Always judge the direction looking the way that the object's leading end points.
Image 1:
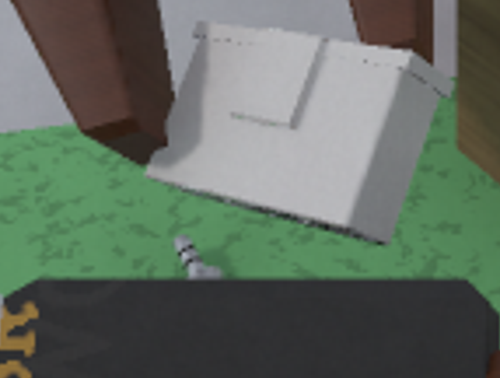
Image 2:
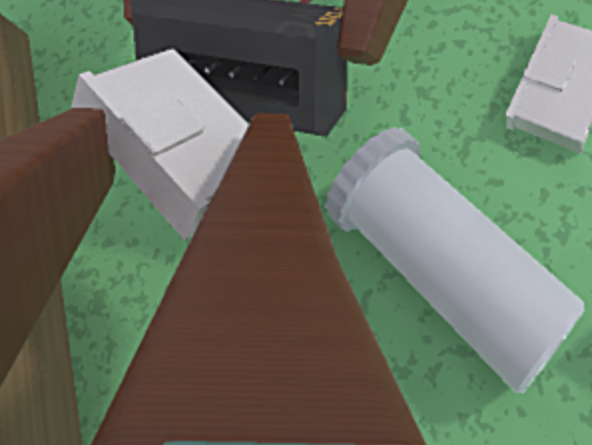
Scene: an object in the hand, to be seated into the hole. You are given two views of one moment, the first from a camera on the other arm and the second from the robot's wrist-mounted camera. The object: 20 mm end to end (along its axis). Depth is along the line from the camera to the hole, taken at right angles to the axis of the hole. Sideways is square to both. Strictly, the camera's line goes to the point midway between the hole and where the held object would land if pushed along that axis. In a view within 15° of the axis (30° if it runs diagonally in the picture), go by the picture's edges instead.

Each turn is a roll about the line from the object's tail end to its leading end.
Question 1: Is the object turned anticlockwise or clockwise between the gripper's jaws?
clockwise
